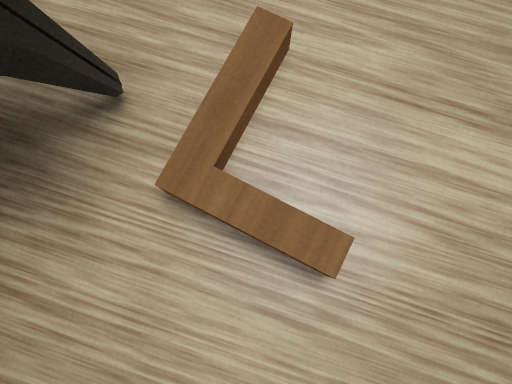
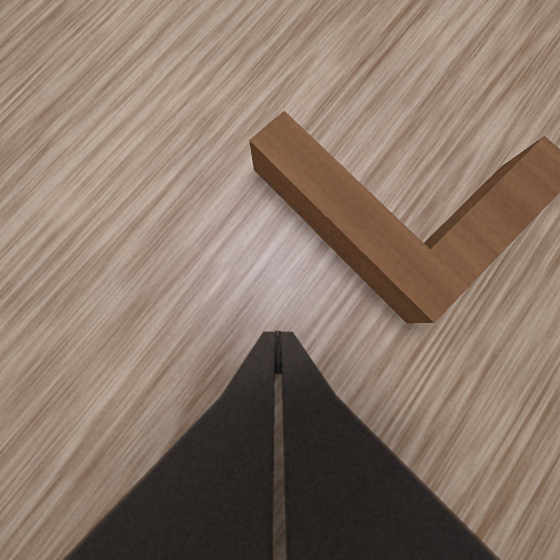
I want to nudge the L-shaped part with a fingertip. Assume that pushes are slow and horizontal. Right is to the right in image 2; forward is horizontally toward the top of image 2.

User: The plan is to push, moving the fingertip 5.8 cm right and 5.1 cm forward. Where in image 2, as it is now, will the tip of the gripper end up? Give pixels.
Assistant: (396, 229)

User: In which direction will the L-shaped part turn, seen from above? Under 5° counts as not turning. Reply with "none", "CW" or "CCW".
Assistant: none

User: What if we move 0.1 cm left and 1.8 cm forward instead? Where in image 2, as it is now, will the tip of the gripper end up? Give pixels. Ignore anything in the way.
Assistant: (275, 295)

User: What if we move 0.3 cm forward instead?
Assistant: (277, 329)

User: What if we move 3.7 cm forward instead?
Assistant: (278, 256)

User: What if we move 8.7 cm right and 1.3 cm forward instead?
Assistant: (463, 308)
